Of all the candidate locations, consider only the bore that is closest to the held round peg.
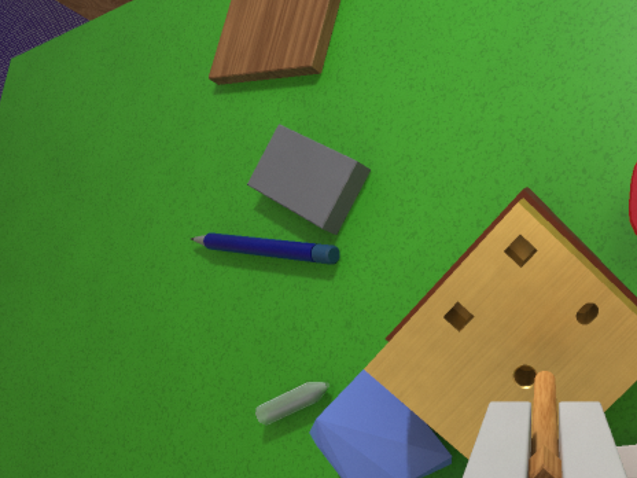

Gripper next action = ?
Shift the held round peg 6.0 mm left and 4.2 mm to the far side. Then push it straight in.

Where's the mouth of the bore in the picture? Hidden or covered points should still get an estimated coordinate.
[525, 376]

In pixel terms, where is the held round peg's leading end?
[545, 380]

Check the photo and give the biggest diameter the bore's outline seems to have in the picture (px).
22 px

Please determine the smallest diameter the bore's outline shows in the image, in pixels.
21 px

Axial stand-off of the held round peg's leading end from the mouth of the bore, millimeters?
14.8 mm

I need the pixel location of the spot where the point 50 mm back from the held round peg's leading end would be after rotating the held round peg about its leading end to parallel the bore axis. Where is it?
[543, 457]

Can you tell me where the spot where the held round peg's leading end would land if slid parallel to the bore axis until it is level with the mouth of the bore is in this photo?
[545, 365]

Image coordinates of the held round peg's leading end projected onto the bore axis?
[523, 392]
